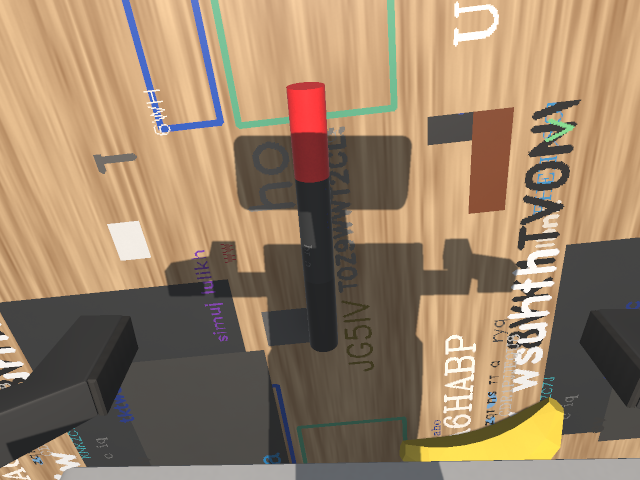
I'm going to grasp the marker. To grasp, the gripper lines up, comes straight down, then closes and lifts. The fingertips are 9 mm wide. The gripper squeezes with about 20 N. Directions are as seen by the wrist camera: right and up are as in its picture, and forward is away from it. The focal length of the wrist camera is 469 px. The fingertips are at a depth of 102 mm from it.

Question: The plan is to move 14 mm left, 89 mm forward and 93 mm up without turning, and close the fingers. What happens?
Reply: The fingers miss it, and close on air.
